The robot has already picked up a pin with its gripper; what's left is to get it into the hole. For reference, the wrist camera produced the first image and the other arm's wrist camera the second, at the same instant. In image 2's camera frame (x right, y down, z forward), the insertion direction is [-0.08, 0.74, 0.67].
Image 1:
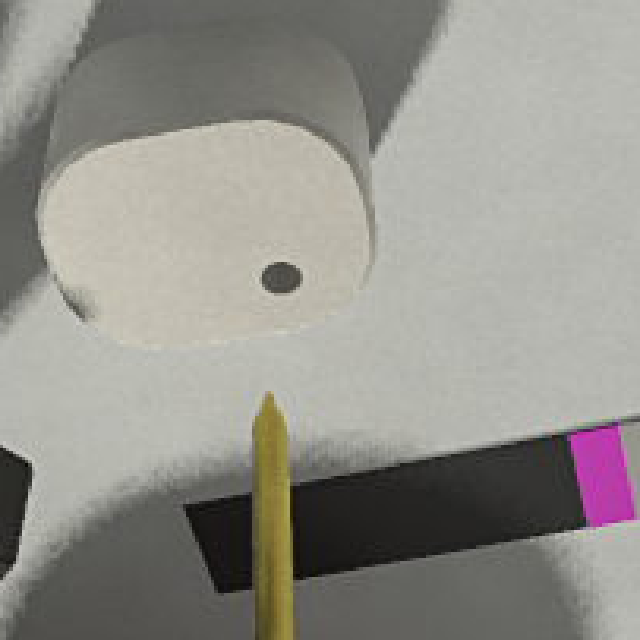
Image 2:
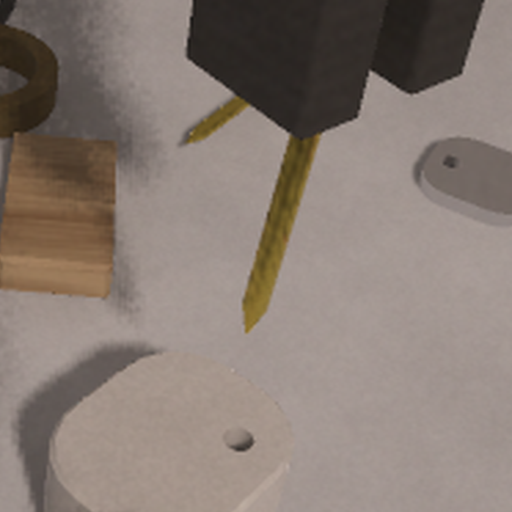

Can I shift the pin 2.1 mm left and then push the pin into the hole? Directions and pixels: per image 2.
No. That move goes the wrong way. Tilt the pin's rear end 2 degrees left, pivoting on its tip. Move the pin 2.1 mm right. Then slide it straight in.
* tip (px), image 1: (268, 393)
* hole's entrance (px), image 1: (281, 278)
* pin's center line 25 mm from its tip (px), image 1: (273, 609)
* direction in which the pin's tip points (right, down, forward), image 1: [-0.02, -0.62, 0.78]
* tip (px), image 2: (247, 332)
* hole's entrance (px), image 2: (238, 439)
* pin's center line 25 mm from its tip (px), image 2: (293, 174)
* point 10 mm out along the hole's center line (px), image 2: (251, 388)
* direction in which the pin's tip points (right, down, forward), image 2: [-0.12, 0.72, 0.68]
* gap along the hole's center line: 19.3 mm
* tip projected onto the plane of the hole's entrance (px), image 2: (223, 435)
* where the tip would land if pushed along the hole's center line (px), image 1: (268, 265)
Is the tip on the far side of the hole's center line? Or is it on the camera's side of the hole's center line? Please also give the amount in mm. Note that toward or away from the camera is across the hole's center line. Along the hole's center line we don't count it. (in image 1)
camera's side, 1.7 mm
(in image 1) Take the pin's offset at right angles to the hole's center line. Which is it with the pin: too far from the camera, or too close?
Too close to the camera, 1.7 mm.
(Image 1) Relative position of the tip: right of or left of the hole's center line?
left
